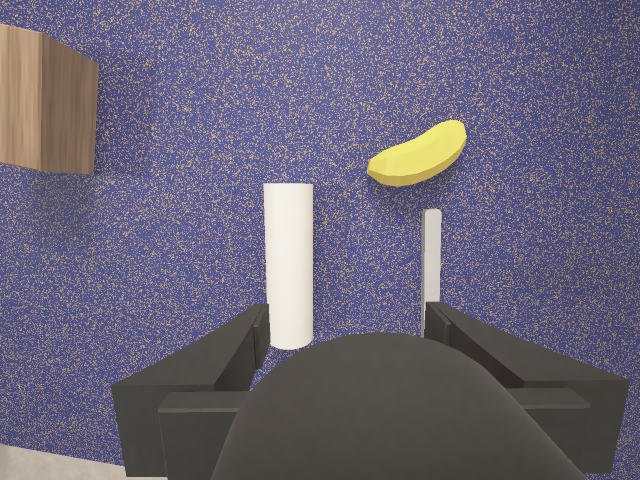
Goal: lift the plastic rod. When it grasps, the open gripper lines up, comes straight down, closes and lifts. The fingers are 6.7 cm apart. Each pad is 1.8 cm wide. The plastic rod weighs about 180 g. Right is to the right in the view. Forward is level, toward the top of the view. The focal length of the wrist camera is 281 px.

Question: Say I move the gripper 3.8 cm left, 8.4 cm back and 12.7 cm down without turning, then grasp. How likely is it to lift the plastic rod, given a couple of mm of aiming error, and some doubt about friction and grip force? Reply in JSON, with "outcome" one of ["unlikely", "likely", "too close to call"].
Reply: {"outcome": "too close to call"}
